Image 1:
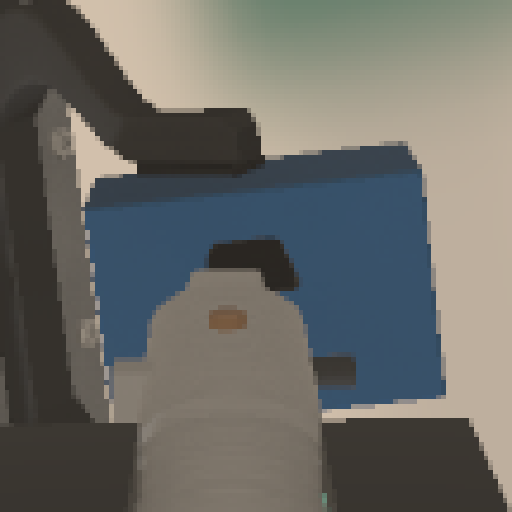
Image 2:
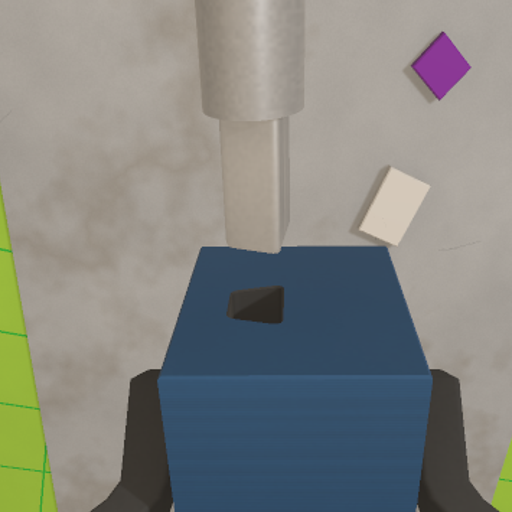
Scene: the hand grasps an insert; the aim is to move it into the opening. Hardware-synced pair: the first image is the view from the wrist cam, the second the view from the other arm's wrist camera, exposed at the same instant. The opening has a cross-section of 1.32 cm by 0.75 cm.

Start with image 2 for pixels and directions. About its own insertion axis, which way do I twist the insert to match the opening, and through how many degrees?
Counterclockwise, through 6 degrees.

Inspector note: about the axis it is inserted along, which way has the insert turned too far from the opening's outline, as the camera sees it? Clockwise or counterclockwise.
clockwise

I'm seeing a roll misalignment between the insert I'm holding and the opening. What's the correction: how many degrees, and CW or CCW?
6° CCW

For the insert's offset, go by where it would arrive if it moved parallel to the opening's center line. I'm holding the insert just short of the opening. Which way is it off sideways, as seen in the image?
Right.

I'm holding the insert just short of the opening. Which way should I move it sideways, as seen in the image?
Left.

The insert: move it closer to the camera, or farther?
Farther
